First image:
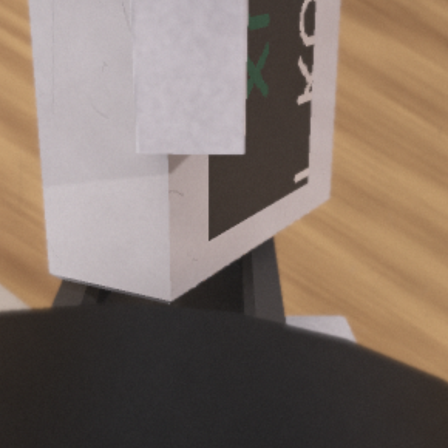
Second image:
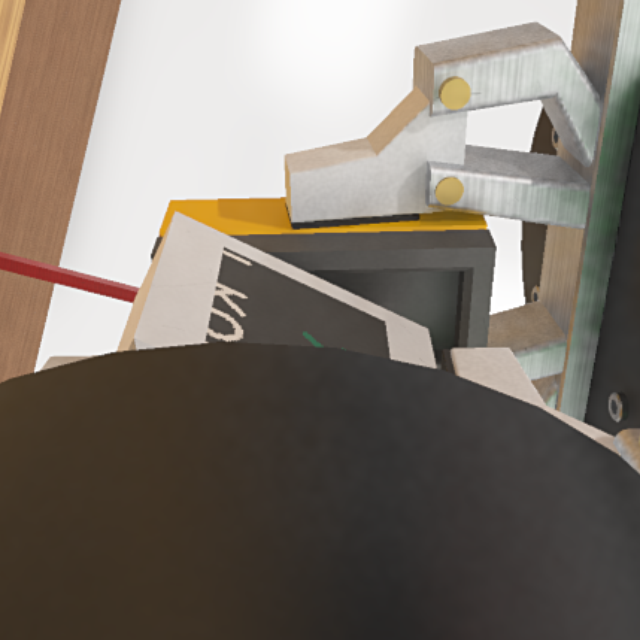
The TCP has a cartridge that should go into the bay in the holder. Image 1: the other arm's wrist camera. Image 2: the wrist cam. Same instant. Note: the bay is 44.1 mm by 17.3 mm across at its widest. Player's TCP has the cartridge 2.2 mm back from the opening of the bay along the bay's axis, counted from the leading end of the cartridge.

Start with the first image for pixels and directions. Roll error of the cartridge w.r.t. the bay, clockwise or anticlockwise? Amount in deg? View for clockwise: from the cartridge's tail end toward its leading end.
Clockwise, 29 degrees
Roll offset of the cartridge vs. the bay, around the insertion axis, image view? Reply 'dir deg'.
cw 29
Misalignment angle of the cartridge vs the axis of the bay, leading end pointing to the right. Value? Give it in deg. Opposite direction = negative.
0
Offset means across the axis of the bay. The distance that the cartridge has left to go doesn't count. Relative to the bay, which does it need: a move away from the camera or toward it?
toward
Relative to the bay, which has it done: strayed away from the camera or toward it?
away
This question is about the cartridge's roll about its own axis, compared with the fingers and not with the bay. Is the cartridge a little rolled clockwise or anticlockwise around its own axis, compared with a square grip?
Clockwise
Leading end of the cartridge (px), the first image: [205, 237]
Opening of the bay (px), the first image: [172, 270]
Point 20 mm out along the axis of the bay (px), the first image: [170, 108]
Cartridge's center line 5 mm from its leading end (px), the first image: [205, 199]
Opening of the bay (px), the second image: [324, 325]
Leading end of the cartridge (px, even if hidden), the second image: [283, 311]
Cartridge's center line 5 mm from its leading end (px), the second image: [282, 327]
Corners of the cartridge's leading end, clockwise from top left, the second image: [179, 215], [420, 328], [375, 395], [142, 294]
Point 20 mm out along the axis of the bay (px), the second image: [325, 395]
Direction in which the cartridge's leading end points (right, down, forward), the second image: [0.01, -0.55, 0.84]
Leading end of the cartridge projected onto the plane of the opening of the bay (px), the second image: [283, 304]
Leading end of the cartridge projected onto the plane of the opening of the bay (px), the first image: [205, 253]
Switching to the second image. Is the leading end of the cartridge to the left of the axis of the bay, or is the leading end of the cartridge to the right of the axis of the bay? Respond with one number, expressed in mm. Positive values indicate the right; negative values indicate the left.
-6.6
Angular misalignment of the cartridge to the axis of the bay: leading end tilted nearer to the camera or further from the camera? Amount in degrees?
0 degrees
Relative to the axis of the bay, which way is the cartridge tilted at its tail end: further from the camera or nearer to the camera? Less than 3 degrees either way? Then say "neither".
neither
